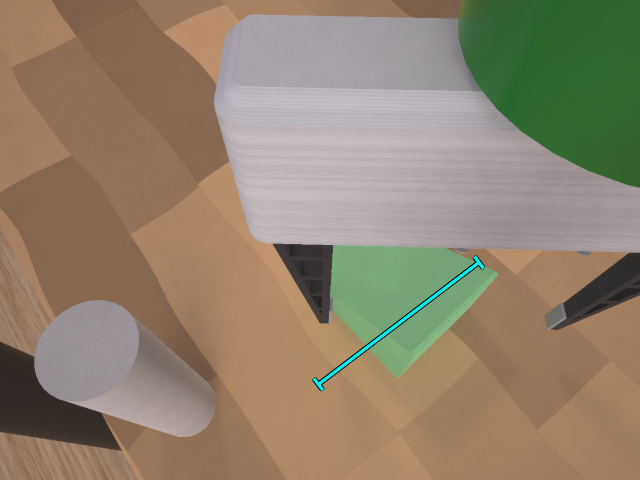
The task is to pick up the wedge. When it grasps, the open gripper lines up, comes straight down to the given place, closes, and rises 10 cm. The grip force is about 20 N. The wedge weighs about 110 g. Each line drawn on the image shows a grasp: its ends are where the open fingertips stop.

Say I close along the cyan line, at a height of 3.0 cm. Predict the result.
It's held firmly, and lifts cleanly.
